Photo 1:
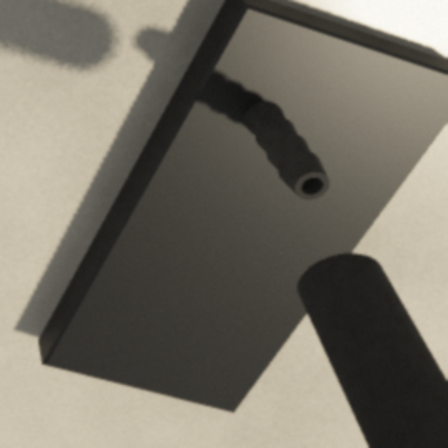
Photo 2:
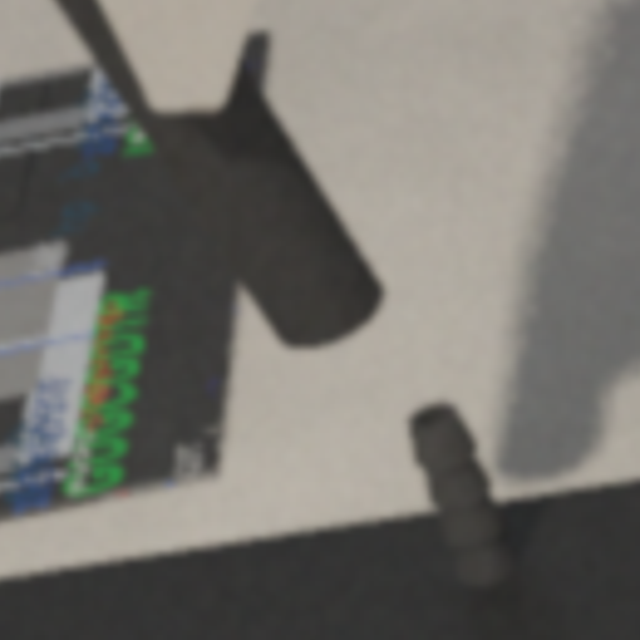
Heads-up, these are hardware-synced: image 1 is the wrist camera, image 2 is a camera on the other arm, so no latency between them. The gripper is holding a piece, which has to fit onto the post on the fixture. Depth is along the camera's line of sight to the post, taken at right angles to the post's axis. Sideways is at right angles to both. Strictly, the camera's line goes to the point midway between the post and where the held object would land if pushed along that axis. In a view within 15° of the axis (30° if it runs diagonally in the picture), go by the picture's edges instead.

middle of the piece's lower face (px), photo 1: [338, 278]
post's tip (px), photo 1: [312, 186]
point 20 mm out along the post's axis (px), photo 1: [403, 314]
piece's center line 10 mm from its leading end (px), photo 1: [382, 363]
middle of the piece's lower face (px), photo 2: [332, 315]
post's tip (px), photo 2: [432, 416]
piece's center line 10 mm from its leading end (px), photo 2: [266, 212]
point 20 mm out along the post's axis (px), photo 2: [349, 197]
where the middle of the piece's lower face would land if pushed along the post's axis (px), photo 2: [376, 428]
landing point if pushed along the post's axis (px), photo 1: [297, 215]
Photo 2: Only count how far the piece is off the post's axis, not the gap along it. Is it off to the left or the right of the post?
left
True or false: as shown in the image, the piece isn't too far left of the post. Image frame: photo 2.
False
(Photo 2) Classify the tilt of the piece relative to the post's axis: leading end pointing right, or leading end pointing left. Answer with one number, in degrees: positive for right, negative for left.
10
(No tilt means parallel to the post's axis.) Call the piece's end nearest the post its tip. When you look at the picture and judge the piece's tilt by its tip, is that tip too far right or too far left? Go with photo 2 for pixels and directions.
The tip is too far right.
